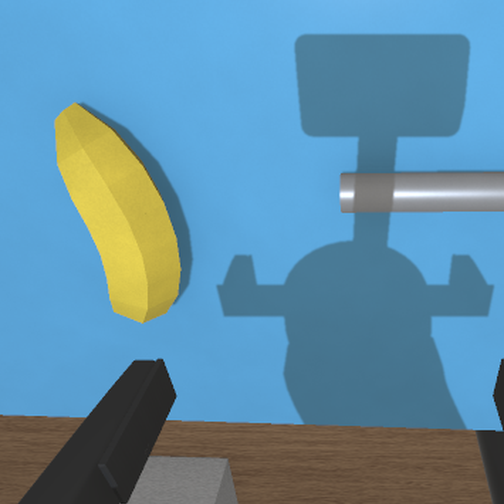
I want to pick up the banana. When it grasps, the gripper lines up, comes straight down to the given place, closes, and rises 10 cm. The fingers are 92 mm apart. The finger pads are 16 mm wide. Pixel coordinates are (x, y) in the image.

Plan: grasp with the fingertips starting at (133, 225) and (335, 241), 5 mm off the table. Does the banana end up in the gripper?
No
